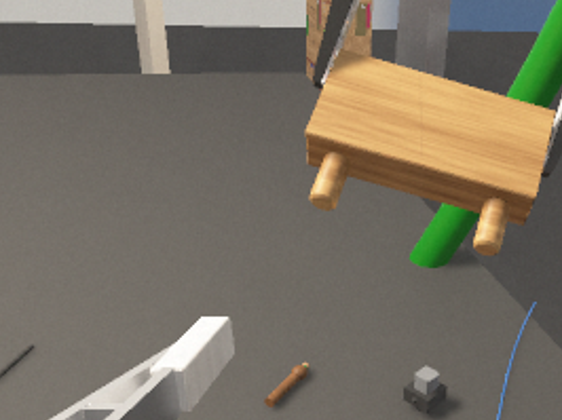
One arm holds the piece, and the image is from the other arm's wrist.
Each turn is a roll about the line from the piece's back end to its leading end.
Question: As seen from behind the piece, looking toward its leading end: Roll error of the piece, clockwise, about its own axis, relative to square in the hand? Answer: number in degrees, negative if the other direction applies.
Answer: +5.8

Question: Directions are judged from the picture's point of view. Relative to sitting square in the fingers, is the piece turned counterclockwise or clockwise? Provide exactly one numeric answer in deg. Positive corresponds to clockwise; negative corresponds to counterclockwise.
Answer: -5.8

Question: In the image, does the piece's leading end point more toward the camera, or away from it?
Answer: toward

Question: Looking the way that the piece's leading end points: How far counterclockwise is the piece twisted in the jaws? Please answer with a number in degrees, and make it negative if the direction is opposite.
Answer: -5.8

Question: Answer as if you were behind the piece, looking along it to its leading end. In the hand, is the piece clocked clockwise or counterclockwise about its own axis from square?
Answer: clockwise
